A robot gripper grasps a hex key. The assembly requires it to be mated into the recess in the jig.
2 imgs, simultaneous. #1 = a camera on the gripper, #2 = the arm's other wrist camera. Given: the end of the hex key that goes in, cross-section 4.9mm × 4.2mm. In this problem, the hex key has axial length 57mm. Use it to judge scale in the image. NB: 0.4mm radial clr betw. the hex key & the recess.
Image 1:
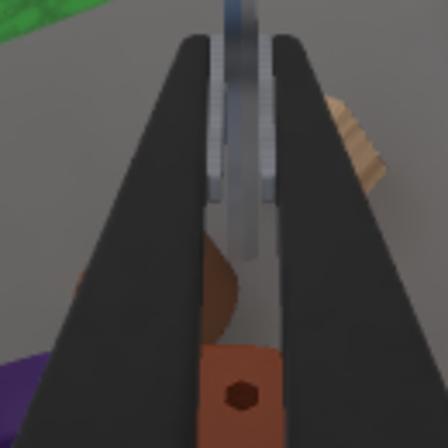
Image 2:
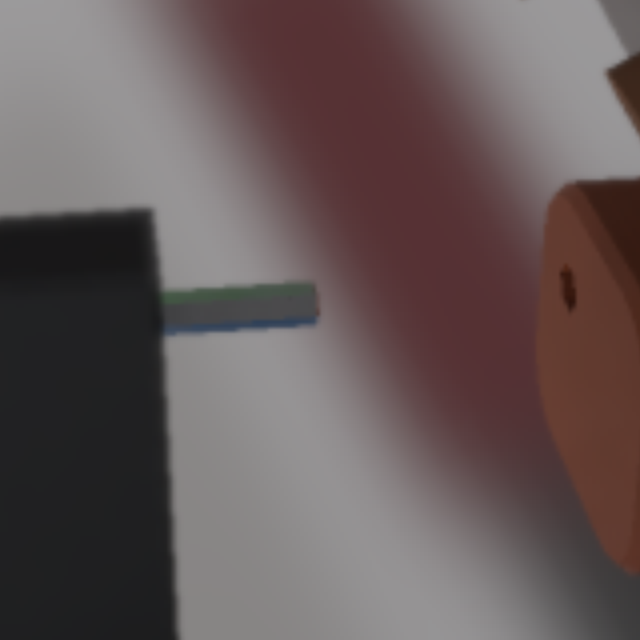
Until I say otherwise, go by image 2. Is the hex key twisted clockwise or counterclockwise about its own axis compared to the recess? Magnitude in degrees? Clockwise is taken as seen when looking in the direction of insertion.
Unclear from this view: probably between 9° clockwise and 19° counterclockwise. A closer look or another angle would help.
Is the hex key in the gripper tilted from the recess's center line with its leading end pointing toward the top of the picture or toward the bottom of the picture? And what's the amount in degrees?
0°
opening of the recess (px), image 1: (241, 395)
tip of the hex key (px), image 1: (242, 252)
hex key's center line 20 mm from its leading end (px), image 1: (241, 136)
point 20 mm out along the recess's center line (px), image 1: (241, 293)
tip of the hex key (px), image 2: (316, 303)
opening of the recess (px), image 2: (568, 287)
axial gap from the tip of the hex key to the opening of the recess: 27.7 mm
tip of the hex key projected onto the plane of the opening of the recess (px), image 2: (569, 287)
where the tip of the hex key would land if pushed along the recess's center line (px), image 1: (242, 397)
